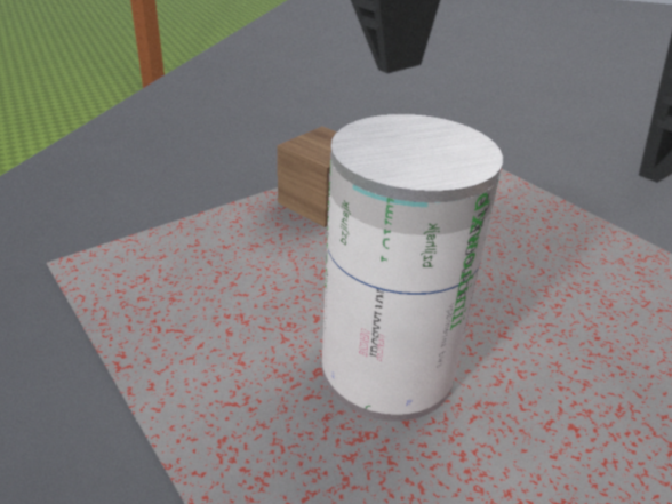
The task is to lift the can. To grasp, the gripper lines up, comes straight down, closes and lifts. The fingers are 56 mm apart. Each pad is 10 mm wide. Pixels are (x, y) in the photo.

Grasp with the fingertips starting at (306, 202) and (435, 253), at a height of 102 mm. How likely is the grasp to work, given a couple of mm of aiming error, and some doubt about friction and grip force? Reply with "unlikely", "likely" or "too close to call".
unlikely
